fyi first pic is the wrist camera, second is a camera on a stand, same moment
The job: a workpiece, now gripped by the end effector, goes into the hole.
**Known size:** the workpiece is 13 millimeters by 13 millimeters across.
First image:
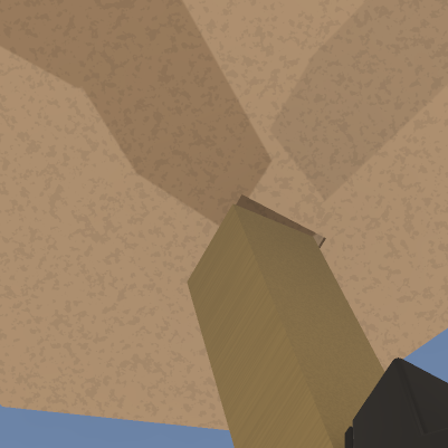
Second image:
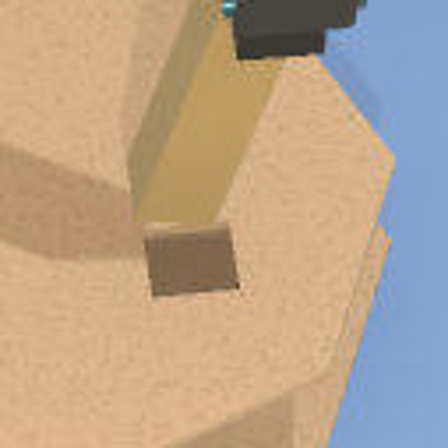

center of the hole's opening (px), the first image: (261, 255)
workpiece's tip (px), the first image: (250, 259)
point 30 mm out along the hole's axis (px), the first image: (247, 352)
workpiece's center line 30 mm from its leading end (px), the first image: (303, 391)
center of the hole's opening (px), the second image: (190, 259)
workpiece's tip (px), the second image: (169, 193)
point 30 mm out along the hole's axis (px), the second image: (190, 139)
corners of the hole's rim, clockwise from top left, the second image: (141, 229), (228, 220), (240, 289), (151, 298)
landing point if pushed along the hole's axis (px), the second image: (169, 242)
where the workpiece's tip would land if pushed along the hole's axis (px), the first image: (256, 225)
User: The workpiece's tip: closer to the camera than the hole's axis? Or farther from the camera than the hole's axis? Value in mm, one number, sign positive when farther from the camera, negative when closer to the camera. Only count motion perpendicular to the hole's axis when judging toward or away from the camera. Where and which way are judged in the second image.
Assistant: 4
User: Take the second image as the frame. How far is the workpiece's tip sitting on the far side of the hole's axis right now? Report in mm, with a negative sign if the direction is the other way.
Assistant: 4
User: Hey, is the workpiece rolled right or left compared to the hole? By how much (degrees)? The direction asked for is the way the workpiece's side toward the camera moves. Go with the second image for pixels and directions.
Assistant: left, 1°
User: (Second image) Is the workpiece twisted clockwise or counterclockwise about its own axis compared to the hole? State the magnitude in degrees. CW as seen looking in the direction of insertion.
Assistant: clockwise, 1°
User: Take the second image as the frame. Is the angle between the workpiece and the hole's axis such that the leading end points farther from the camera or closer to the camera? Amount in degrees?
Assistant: closer, 3°
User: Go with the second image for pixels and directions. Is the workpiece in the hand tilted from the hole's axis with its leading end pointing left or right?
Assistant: left
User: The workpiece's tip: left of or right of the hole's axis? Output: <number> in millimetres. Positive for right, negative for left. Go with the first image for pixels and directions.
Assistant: -1
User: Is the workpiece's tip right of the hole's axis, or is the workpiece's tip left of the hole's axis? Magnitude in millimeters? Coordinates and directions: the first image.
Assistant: left, 1 mm
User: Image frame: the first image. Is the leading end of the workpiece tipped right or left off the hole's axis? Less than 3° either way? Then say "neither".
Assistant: left
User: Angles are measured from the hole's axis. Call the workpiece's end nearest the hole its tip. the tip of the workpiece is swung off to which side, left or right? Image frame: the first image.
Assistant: left
